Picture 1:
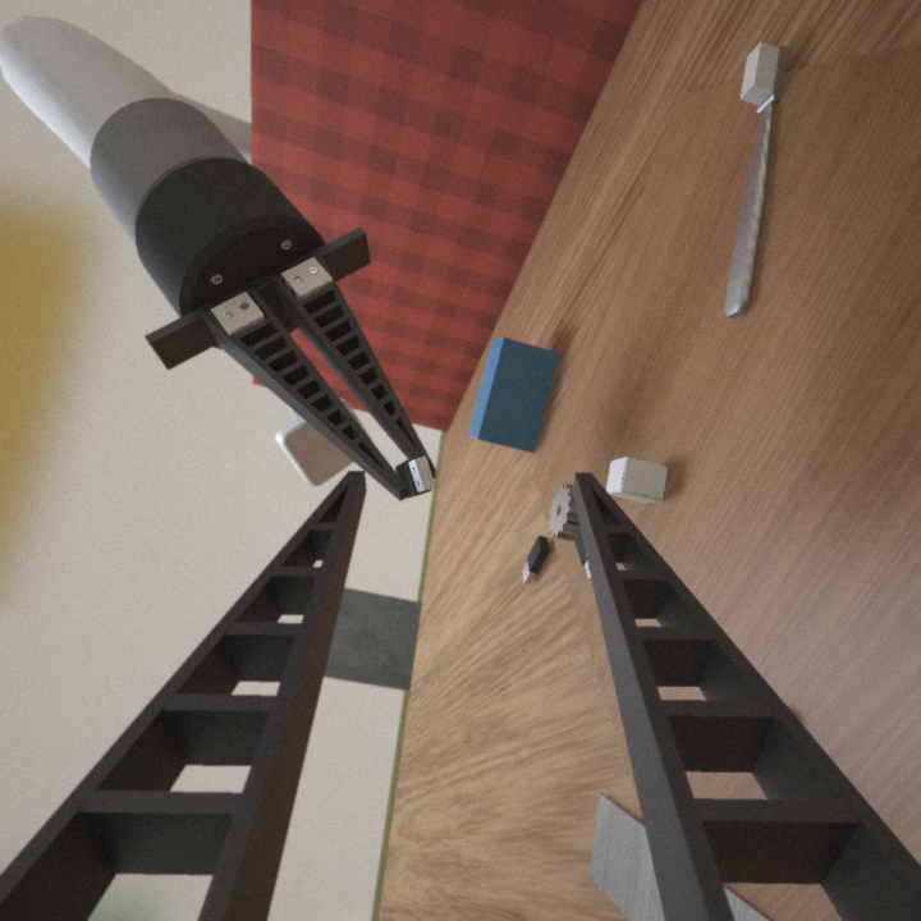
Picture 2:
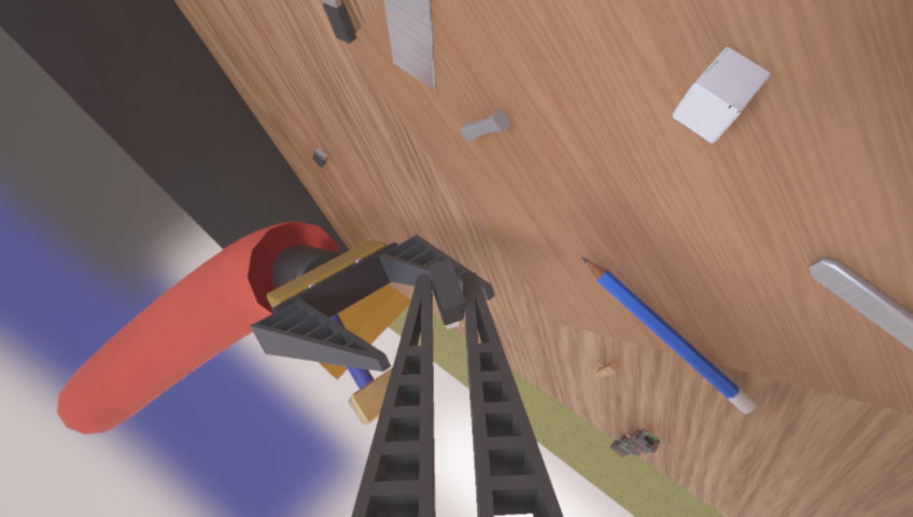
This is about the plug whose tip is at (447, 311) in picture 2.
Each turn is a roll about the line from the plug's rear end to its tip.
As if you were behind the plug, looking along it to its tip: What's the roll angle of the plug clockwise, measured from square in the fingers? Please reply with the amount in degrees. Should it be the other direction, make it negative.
-16

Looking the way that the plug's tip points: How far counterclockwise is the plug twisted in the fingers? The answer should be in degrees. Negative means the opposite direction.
16

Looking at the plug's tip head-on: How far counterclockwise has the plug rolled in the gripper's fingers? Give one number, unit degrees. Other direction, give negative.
-16

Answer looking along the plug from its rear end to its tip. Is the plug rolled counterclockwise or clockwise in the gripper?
Counterclockwise

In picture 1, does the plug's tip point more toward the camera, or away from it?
Toward
